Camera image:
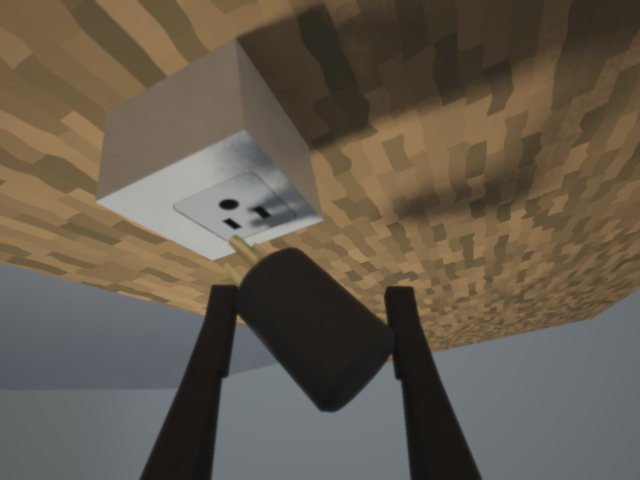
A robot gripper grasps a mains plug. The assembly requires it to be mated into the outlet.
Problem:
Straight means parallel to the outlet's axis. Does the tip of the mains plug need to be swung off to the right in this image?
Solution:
Yes.
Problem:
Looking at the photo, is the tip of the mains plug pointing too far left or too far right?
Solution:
It's pointing too far left.
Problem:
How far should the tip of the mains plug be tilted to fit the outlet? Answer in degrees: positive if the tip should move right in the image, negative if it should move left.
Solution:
+31°
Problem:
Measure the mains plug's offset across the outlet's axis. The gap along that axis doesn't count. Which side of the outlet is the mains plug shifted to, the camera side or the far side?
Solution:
The far side, 8.0 mm.
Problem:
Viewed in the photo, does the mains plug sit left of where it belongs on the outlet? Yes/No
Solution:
Yes
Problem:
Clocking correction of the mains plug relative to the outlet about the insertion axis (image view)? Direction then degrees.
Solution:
CCW 23 deg
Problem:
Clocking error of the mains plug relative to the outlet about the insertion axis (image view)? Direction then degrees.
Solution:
CW 23 deg
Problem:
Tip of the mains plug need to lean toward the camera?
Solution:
Yes
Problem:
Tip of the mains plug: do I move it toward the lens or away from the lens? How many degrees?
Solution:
Toward the lens, 18°
